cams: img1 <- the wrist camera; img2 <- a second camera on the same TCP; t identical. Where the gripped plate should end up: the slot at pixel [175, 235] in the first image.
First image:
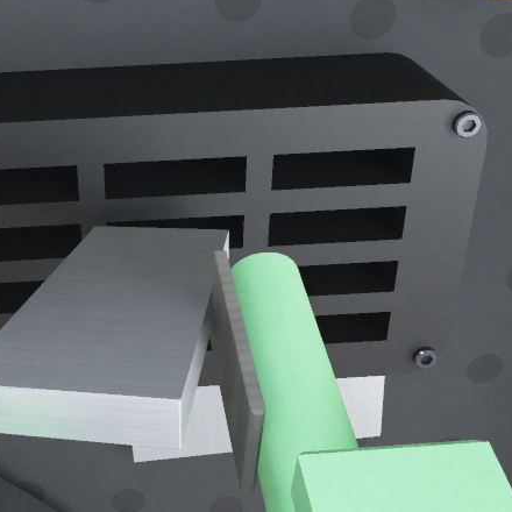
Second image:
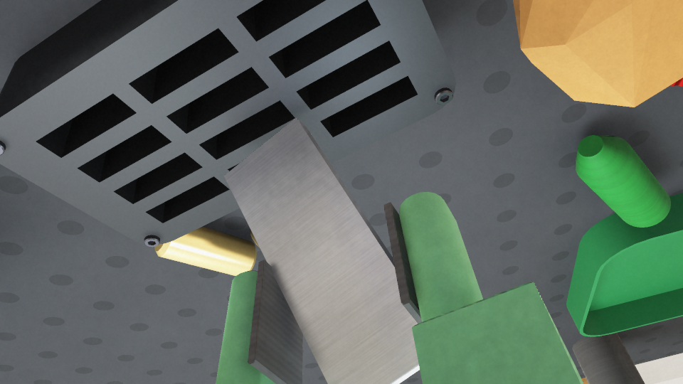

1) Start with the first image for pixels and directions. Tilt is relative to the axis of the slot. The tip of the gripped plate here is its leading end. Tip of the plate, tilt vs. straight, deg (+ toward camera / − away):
-17.1°

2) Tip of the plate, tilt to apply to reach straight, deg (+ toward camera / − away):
17.1°

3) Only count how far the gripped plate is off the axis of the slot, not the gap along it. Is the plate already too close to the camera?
Yes

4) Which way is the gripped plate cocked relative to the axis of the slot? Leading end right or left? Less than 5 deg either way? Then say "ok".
right

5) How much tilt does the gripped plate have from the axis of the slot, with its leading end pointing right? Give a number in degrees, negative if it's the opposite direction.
11.6

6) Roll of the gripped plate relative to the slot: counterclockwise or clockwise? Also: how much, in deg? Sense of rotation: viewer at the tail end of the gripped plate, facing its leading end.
0.8 deg counterclockwise

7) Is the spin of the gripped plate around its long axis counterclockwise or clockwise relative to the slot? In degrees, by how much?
0.8 deg counterclockwise
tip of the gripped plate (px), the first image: (161, 242)
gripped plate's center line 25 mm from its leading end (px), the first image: (139, 280)
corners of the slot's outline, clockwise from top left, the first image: (106, 222), (244, 214), (242, 248), (107, 255)
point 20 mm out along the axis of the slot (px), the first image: (187, 285)
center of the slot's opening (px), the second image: (246, 131)
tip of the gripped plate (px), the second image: (265, 150)
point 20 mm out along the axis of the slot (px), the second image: (248, 178)
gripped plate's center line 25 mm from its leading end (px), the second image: (300, 212)
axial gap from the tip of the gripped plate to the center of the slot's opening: 8.3 mm
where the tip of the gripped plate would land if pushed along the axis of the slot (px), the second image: (263, 132)
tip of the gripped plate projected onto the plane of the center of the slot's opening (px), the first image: (157, 223)
